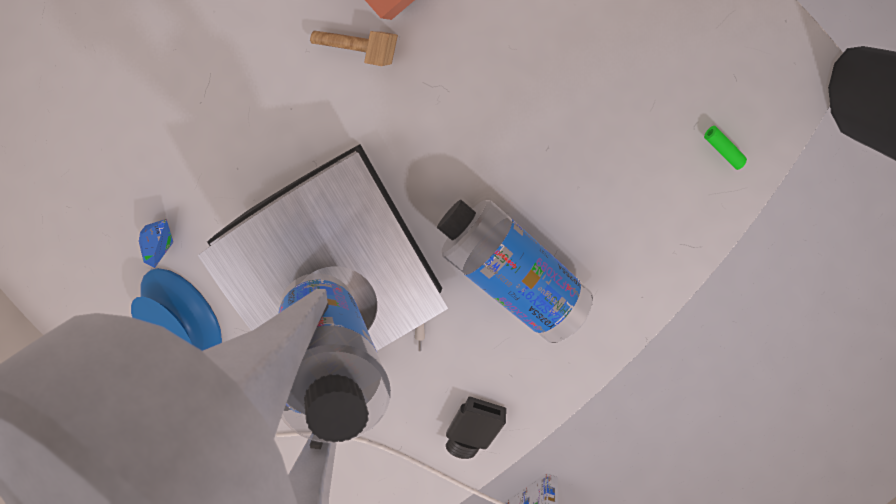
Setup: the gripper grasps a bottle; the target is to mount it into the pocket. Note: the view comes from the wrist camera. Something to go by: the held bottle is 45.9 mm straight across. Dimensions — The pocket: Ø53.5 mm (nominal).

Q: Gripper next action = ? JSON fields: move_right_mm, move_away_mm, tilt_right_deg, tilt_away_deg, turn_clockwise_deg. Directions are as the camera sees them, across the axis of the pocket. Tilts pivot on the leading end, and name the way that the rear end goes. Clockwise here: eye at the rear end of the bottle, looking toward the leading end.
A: {"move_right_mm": 11.2, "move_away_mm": 3.9, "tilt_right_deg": -5, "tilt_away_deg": 2, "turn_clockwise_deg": 0}
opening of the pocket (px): x=335, y=307
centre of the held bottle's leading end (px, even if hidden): x=317, y=309
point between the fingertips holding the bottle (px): x=329, y=352
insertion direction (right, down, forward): [-0.26, -0.27, 0.93]
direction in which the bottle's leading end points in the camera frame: [-0.35, -0.23, 0.91]
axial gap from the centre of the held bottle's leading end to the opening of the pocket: 13.9 mm
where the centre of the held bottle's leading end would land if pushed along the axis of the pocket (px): x=317, y=300
